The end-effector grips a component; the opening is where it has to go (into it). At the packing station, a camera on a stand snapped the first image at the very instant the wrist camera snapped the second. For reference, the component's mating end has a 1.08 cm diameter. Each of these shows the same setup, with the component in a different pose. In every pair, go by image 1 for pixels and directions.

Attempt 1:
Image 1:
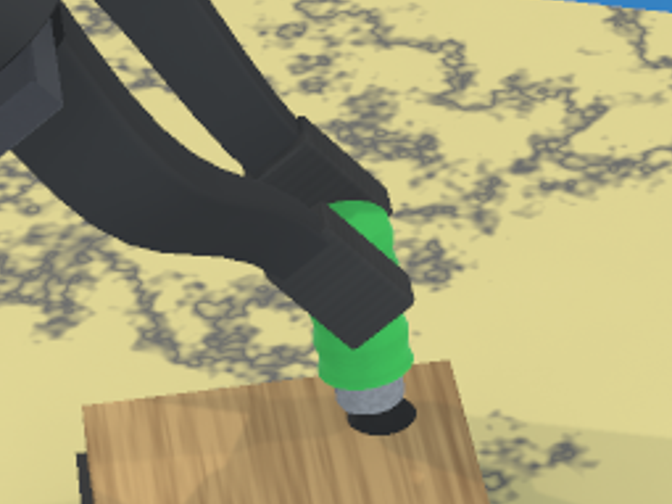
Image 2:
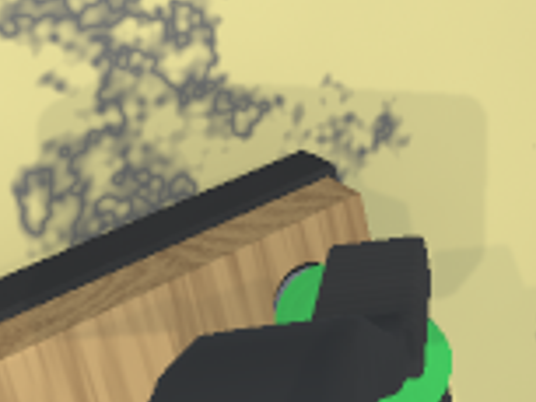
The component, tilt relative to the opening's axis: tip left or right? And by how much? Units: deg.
Right, 5 degrees

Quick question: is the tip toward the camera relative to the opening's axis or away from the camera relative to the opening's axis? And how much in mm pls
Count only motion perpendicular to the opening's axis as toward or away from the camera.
Away, 1 mm

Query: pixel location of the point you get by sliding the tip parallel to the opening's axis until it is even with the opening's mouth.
(371, 412)

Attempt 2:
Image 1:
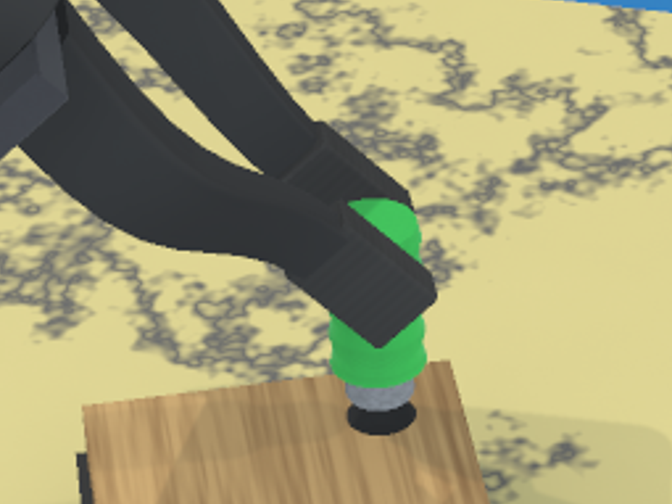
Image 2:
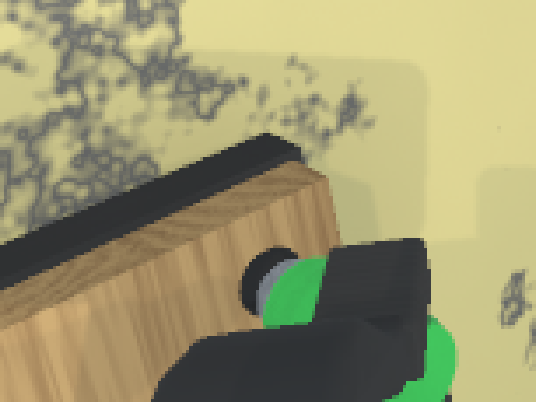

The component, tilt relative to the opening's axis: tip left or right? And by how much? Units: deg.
0 degrees

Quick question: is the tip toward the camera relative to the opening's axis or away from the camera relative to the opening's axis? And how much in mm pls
0 mm

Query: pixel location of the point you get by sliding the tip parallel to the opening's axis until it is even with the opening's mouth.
(381, 414)

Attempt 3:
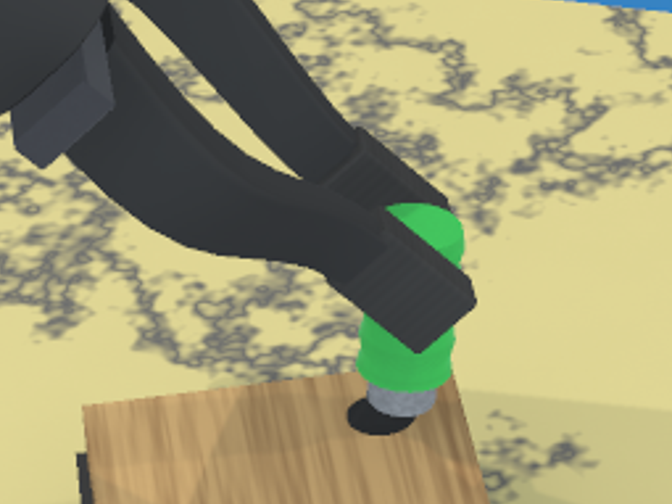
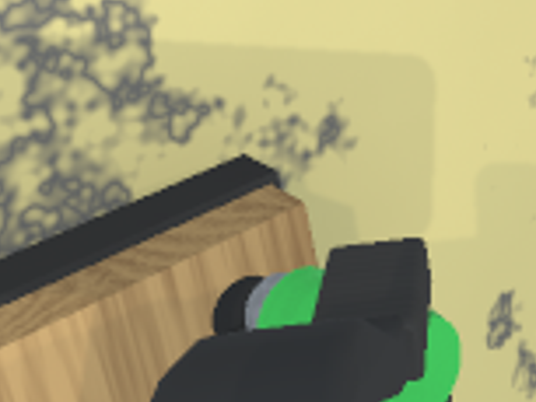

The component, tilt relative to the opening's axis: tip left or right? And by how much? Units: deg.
Left, 7 degrees

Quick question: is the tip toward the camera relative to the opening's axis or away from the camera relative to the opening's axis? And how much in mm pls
0 mm

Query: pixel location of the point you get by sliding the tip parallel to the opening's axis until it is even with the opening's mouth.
(401, 411)
